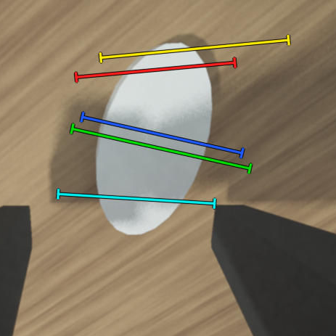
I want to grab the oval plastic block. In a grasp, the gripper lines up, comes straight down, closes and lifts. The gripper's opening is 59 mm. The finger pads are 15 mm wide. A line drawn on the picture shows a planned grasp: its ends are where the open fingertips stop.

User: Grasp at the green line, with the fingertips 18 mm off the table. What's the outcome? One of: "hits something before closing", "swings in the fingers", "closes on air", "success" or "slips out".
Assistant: closes on air
